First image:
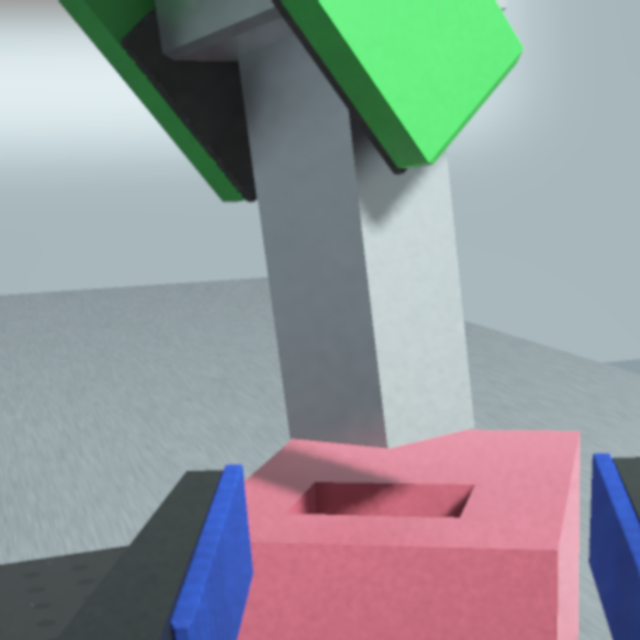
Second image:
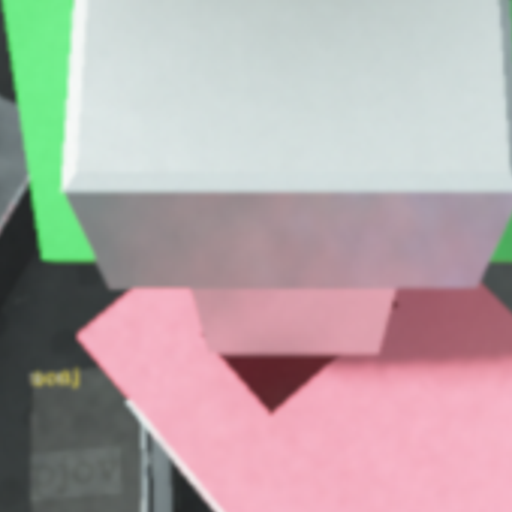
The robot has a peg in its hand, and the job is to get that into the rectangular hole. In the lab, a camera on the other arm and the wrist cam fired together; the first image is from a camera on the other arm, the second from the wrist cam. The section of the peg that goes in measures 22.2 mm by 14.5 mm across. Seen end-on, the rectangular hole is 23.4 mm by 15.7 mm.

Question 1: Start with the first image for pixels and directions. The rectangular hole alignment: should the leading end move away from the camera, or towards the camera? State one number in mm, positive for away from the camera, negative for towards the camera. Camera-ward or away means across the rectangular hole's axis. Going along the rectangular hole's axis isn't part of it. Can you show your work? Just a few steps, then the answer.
The first image: leading end at [379, 433], rectangular hole at [383, 498]
The second image: leading end at [293, 300], rectangular hole at [298, 319]
Let g be the gap along the axis, d the offset away from the first image's camera, and s the offset to the right in the first image
s ≈ -0.1 mm
In the first image it looks 8.8 mm out along the axis: 0.96 g + 0.28 d = 8.8
In the second image it looks 2.6 mm out along the axis: 0.3 g - 0.8 d - 0.52 s = 2.6
Solving: g = 9.1 mm, d = 0.2 mm
Answer: -0.2
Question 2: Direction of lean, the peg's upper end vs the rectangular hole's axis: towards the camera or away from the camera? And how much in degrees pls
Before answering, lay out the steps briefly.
If it were straight, the peg would be seen about 77° from end-on
It's seen about 81° from end-on
Its upper end leans 81 - 77 = 4° away from the camera, so its leading end points towards the camera
Answer: Away, 4 degrees
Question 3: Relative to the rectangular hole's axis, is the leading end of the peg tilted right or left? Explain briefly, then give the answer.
Leading end at [379, 433]
30 mm back along its center line: [352, 204]
If it were straight, that would be at [370, 203]
The difference has a component of 17.7 px left
At about 7.81 px/mm, that's 17.7 / 7.81 = 2.3 mm
Its upper end leans asin(2.3 / 30) = 4° that way, so its leading end points right
Answer: Right
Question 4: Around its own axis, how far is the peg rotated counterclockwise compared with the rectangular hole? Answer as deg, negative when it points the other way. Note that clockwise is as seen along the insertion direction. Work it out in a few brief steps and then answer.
Across its leading end, its midline runs from [336, 443] to [421, 423]
Matched to the rectangular hole, that would run from [368, 443] to [390, 424]
So it's rolled about 40° clockwise
Answer: -40
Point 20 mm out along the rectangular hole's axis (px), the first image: [377, 353]
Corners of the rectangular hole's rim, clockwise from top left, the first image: [314, 481], [475, 484], [460, 517], [284, 514]
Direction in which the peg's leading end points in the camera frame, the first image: [0.11, 0.97, 0.22]
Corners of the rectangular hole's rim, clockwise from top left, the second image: [199, 333], [324, 227], [398, 305], [270, 415]
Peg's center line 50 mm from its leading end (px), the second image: [292, 129]
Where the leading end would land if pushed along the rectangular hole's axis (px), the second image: [300, 320]
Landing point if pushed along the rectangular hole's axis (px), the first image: [382, 498]
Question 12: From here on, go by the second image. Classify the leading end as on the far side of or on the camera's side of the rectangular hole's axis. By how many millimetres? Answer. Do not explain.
Camera's side, 0.2 mm
